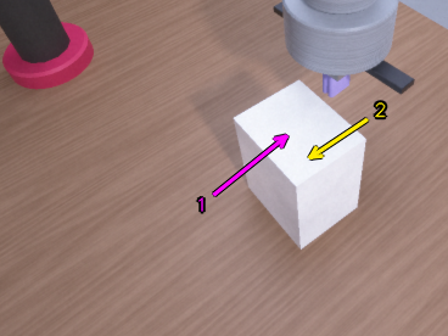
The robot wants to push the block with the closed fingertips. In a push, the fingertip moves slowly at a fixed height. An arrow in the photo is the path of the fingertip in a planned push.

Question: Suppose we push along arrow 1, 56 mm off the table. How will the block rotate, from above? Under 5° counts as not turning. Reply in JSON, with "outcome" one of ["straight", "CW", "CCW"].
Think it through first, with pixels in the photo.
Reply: The push goes from (214, 194) to (285, 136).
In the photo, it goes mostly right.
The center of mass is at (300, 166). Projected to the push's height, it's at (299, 158).
The push's line passes above the center of mass.
Pushing right, above the center of mass, turns it clockwise.
Answer: {"outcome": "CW"}
